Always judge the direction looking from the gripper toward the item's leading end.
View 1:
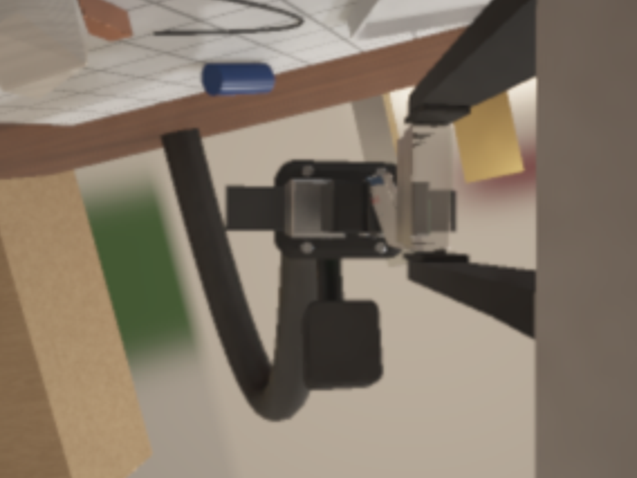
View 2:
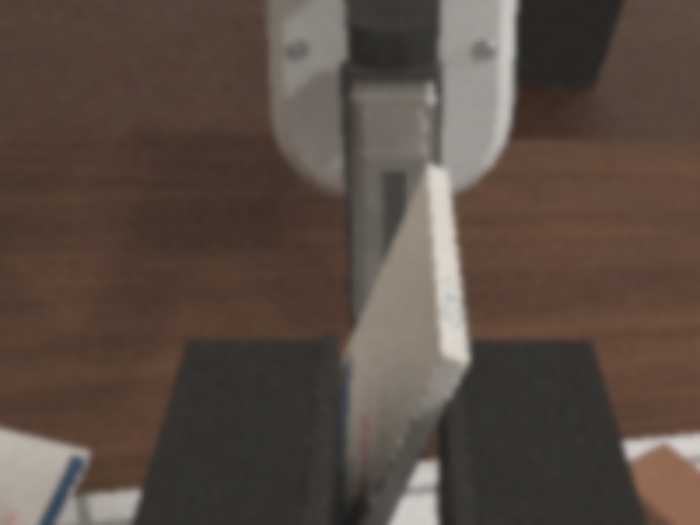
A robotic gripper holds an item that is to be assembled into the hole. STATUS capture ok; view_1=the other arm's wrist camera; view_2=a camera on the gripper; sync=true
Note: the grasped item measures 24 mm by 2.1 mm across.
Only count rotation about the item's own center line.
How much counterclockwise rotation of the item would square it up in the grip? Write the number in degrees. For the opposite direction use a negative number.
+21
